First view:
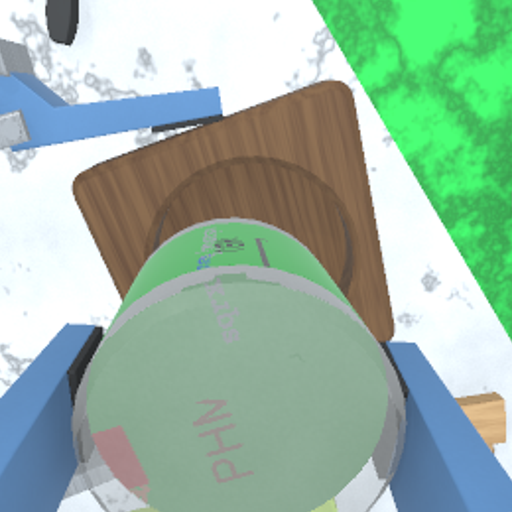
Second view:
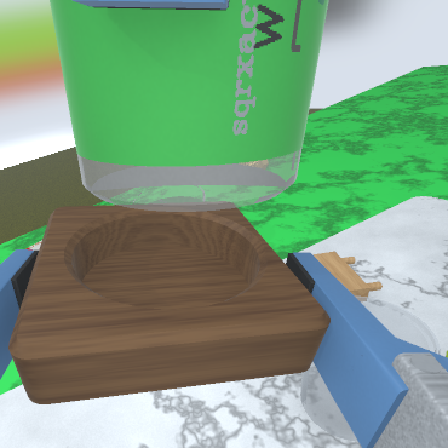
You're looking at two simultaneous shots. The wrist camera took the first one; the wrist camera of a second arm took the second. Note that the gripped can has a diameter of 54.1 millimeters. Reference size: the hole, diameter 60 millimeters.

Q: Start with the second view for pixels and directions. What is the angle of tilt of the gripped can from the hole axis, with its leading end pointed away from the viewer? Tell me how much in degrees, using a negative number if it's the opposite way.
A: -3.9
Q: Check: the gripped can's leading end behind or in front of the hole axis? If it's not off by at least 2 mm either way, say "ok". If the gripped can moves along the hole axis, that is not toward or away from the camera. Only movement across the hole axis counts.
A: in front
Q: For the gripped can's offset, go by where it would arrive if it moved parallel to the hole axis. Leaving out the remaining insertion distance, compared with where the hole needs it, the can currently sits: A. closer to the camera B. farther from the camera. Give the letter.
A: A
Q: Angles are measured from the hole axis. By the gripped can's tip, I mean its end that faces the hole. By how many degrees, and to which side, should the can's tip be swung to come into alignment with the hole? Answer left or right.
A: 3.7 degrees, left
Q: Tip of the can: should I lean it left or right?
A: Left.
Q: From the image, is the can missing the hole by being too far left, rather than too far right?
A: No
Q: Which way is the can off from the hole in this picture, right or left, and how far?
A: Right, 5.1 mm
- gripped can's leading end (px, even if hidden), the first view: (232, 323)
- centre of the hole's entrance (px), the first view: (251, 274)
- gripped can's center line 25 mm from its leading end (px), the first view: (234, 362)
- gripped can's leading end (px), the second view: (187, 180)
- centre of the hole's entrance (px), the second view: (166, 245)
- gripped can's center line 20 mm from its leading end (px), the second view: (187, 91)
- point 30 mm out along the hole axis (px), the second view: (169, 145)
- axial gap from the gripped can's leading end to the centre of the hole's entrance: 2.28 cm
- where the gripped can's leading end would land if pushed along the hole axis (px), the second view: (182, 254)
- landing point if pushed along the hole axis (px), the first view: (235, 292)
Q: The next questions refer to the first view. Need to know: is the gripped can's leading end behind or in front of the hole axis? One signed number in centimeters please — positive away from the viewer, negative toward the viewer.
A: +0.60
